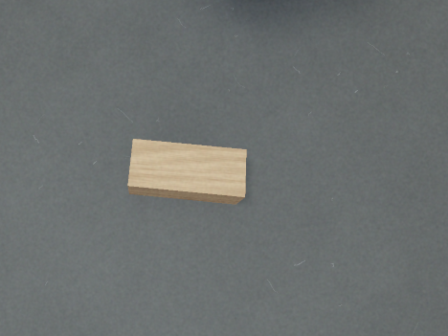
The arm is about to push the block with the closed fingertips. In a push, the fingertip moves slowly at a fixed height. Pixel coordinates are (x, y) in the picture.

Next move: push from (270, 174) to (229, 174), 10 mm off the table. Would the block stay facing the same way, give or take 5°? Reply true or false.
true

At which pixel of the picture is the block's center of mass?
(185, 172)

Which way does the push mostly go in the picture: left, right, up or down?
left
